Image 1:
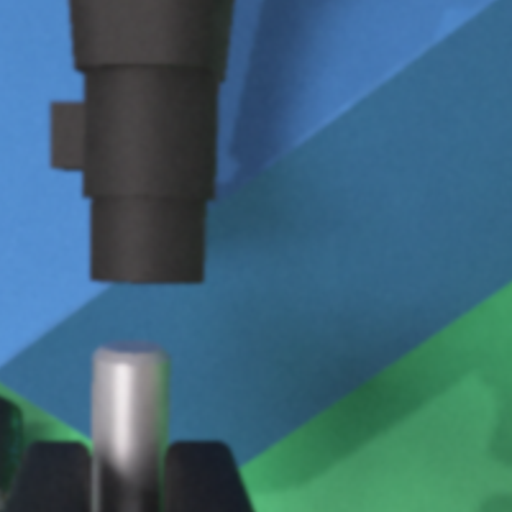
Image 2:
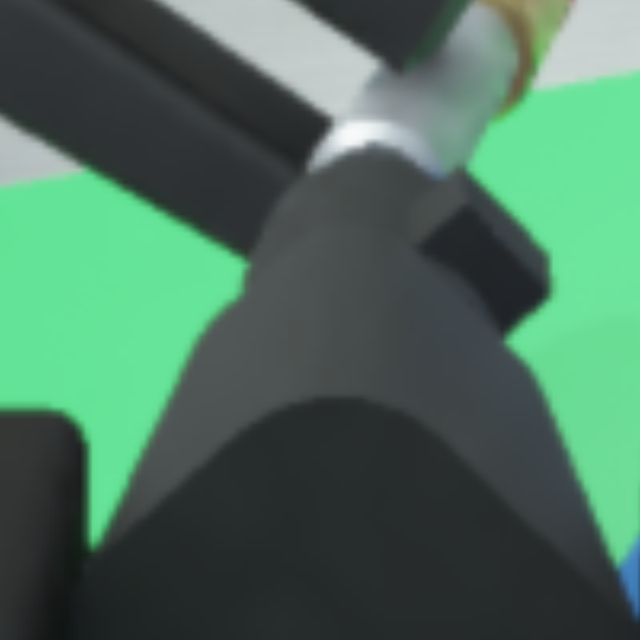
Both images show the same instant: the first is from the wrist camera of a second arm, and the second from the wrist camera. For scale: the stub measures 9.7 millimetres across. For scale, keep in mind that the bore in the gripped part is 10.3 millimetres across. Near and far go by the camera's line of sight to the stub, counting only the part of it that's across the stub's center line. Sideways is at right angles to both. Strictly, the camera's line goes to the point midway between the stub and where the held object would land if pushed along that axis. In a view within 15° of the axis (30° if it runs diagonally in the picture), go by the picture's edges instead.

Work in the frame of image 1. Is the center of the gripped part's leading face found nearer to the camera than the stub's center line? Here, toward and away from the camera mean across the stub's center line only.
No
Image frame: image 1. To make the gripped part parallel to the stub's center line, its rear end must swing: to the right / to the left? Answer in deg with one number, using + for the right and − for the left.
0
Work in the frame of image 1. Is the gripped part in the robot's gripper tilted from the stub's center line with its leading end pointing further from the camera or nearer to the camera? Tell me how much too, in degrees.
Nearer, 9 degrees
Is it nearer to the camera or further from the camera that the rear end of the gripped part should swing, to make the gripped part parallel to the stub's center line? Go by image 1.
Nearer
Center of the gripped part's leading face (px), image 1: (146,282)
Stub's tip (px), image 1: (132,346)
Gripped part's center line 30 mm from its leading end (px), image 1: (152,30)
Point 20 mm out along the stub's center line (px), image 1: (135,182)
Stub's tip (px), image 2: (373,195)
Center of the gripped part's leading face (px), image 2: (369,257)
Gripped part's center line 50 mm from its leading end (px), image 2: (366,573)
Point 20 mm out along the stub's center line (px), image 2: (329,266)
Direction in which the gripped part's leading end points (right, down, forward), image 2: [-0.02, -0.38, 0.93]
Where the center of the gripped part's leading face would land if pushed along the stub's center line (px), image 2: (384,230)
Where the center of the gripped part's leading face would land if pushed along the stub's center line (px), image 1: (145,343)
